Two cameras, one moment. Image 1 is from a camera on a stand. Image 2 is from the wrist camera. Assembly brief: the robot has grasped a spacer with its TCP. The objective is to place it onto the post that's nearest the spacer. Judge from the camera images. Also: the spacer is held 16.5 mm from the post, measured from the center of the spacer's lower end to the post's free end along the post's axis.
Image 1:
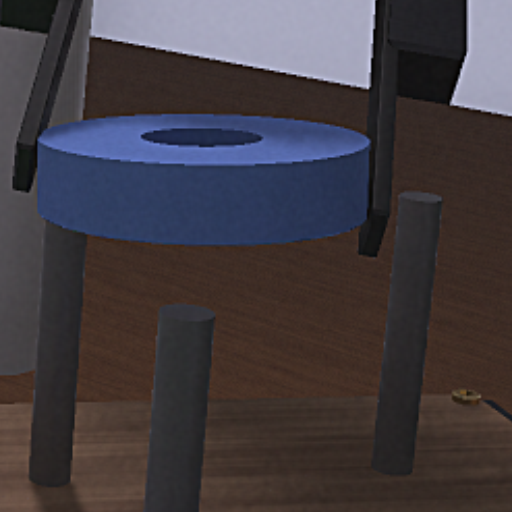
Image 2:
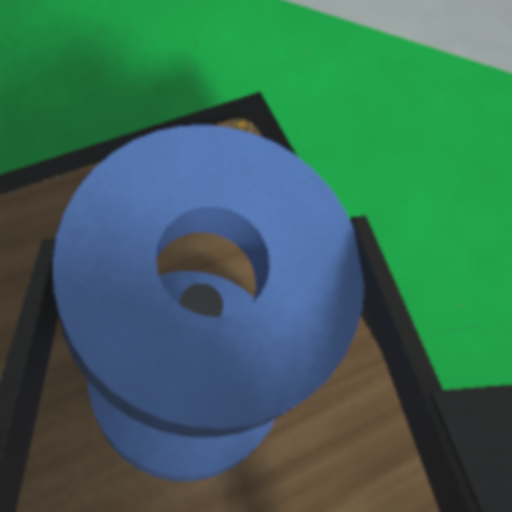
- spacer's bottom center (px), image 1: [200, 211]
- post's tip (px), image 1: [187, 312]
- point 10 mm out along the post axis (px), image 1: [192, 252]
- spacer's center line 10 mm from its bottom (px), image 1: [201, 149]
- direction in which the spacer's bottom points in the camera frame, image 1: [0.01, 0.99, 0.16]
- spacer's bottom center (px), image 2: [203, 281]
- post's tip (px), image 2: [201, 304]
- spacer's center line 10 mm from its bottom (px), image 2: [211, 263]
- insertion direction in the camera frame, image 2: [-0.10, 0.54, 0.83]
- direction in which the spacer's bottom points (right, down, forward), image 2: [-0.16, 0.51, 0.85]
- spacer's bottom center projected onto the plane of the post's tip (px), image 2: [197, 310]
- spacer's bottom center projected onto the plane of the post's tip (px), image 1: [192, 310]
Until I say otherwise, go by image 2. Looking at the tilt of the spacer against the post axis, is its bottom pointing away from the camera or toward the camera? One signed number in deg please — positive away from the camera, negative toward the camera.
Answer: 1
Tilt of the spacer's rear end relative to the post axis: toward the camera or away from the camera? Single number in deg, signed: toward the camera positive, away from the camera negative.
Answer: 1
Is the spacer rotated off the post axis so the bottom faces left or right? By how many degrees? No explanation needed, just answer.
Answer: left, 4°
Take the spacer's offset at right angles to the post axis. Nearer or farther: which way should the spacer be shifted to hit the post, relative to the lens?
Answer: Farther
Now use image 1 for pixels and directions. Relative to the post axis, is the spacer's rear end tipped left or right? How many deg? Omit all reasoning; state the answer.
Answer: left, 4°
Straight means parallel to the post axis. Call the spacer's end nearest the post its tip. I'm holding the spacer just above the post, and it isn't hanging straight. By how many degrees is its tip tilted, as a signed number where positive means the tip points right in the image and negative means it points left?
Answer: 4°
